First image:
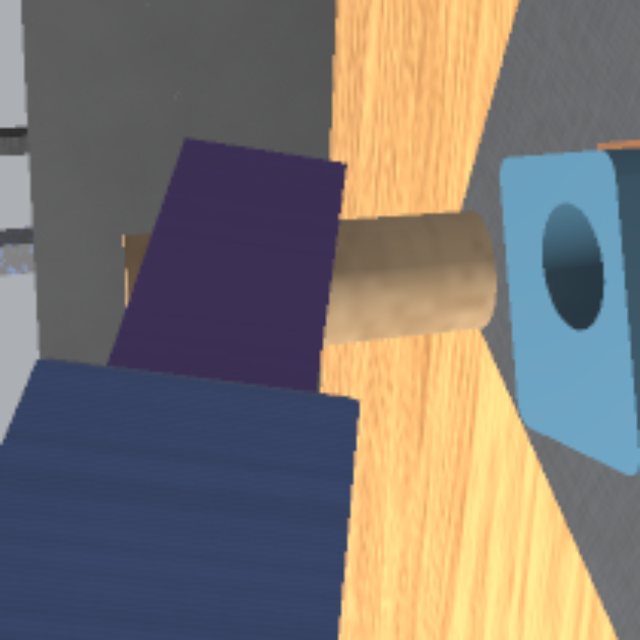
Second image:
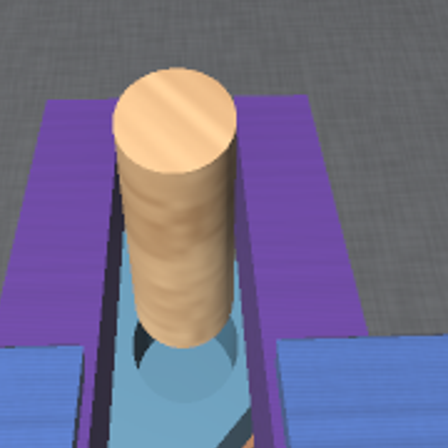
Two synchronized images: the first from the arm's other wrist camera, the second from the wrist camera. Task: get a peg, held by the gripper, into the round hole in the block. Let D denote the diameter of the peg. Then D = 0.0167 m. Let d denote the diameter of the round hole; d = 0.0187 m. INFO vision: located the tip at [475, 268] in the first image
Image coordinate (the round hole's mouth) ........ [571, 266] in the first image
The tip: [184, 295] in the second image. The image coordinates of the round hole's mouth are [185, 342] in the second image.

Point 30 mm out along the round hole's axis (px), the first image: [378, 290]
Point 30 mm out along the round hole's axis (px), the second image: [185, 264]
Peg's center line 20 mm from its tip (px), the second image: [180, 230]
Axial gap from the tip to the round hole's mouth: 14.8 mm
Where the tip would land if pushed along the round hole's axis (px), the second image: [184, 331]
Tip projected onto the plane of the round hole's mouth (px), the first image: [566, 257]

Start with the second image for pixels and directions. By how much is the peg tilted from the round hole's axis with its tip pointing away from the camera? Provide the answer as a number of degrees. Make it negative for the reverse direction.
-3

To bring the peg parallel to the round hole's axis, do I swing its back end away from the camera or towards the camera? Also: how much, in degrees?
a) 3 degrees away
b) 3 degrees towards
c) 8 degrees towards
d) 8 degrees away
b

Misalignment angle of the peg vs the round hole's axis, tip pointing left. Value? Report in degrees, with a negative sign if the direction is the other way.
-1

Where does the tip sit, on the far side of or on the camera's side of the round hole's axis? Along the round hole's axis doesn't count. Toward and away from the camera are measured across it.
Far side

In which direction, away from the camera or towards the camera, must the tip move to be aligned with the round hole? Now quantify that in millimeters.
Towards, 1.8 mm
